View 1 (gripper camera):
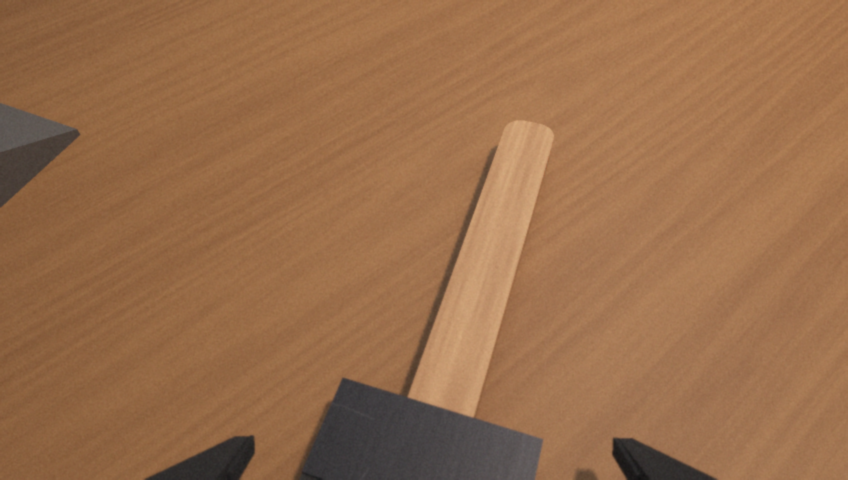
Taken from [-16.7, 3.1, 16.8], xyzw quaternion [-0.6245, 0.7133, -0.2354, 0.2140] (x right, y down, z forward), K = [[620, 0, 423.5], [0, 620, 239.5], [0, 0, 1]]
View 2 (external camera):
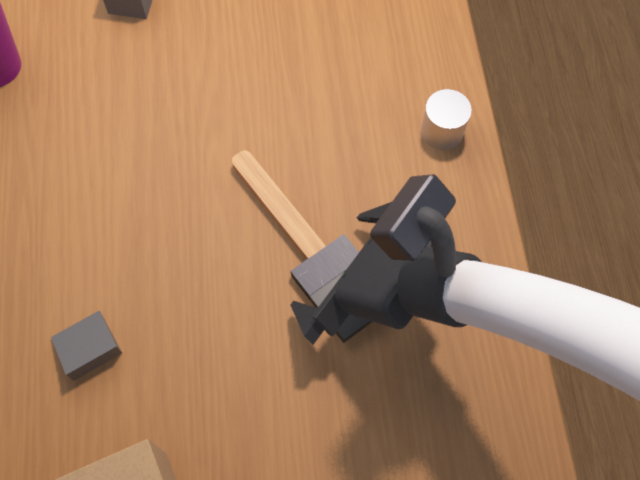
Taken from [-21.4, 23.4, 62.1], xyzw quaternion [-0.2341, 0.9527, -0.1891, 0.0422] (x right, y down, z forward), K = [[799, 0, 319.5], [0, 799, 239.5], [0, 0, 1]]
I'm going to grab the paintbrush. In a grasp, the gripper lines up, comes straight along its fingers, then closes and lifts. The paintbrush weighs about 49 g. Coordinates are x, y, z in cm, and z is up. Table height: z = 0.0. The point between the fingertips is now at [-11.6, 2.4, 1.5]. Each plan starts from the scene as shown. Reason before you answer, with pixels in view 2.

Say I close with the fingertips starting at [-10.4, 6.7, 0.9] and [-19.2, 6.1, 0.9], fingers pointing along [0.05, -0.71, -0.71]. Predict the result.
Open fingertips: [288, 300] and [390, 343]
Their height above the table: 0.9 cm
Way in: clear.
The fingers overlap it by 0.6 cm from their tips.
They meet a corner or a slope.
That's too steep for friction to hold.
Answer: It slips out as the fingers close.

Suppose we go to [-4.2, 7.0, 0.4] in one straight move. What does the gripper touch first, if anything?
Path of the gripper's tip: [326, 259] to [220, 272]
Height above the table: 1.5 cm to 0.4 cm
After 4.2 cm, a finger hits the paintbrush at [306, 223].
Answer: The paintbrush

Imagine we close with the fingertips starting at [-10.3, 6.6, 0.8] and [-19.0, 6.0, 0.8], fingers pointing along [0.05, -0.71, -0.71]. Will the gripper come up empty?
Open fingertips: [288, 299] and [389, 341]
Their height above the table: 0.8 cm
Way in: clear.
The fingers overlap it by 0.9 cm from their tips.
They meet a corner or a slope.
That's too steep for friction to hold.
Answer: Yes.

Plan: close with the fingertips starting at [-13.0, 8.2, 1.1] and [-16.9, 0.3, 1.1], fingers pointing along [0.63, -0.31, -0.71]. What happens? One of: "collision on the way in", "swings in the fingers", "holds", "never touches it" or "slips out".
Open fingertips: [308, 330] and [396, 268]
Their height above the table: 1.1 cm
Way in: clear.
The fingers overlap it by 0.4 cm from their tips.
Width at the pads: 5.4 cm
Once gripped, the pads press on it head-on.
Weight: about 49 g
Center of mass: [317, 255]
The pads can hold that.
Answer: holds

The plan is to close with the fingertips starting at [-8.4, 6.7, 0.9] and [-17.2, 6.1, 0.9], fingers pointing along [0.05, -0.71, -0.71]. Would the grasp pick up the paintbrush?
Open fingertips: [267, 289] and [368, 331]
Their height above the table: 0.9 cm
Way in: clear.
The fingers overlap it by 0.7 cm from their tips.
They meet a corner or a slope.
That's too steep for friction to hold.
Answer: No.

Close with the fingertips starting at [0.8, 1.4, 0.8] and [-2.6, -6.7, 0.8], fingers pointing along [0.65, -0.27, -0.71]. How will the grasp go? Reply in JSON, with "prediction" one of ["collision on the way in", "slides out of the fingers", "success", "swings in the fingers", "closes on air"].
Open fingertips: [202, 190] and [283, 132]
Their height above the table: 0.8 cm
Way in: clear.
The fingers overlap it by 0.8 cm from their tips.
Width at the pads: 1.8 cm
Once gripped, the pads press on it head-on.
Weight: about 49 g
Center of mass: [317, 255]
The pads can hold that.
Answer: {"prediction": "success"}
